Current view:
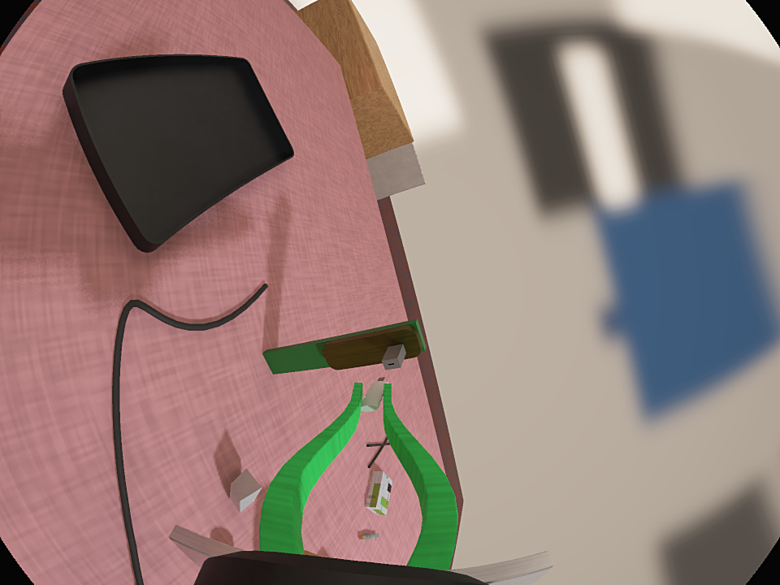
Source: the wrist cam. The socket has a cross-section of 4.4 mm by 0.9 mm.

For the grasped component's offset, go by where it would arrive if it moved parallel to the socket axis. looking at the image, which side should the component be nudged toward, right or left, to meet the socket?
right

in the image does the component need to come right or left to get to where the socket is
right

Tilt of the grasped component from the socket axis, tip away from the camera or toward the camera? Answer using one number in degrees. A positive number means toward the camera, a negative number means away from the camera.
0.0

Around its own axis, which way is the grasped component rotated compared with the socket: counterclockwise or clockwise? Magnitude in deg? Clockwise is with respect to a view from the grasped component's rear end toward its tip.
Can't tell exactly from this view: probably between 33.0° clockwise and 12.0° counterclockwise. A closer look or another angle would help.

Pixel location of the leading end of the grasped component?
[382, 377]

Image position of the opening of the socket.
[391, 364]

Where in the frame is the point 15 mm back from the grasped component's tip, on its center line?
[375, 393]

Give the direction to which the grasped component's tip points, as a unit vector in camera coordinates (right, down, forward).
[0.22, -0.32, 0.92]

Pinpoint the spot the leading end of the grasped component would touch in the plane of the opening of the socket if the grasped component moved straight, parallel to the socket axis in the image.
[388, 362]
